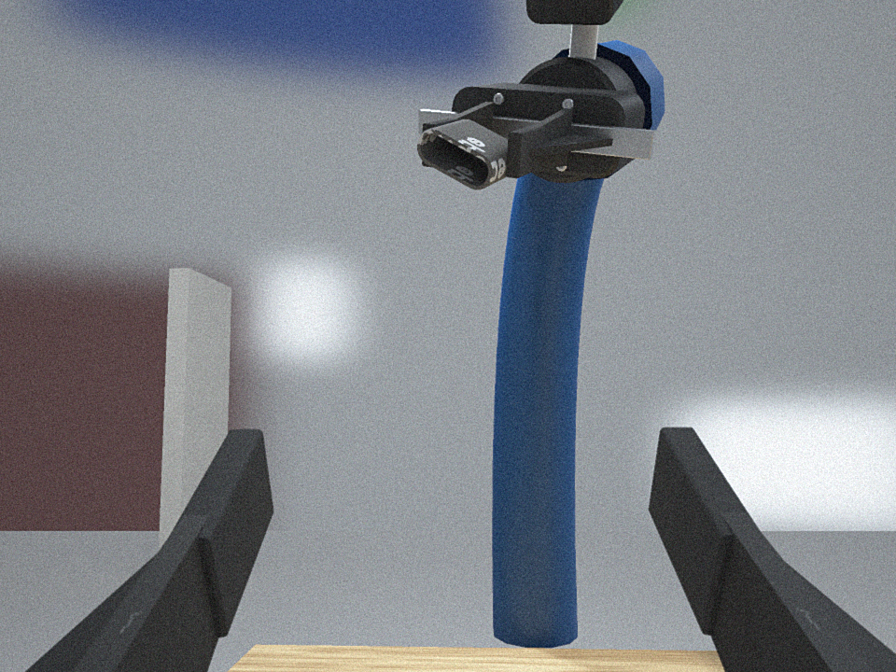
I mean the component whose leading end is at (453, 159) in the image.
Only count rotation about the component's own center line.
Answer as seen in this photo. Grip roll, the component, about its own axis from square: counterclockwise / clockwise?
Clockwise
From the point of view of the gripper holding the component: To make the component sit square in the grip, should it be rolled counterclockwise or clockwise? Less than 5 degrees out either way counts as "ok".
Clockwise
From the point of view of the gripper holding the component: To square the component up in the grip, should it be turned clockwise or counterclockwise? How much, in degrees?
21 degrees clockwise
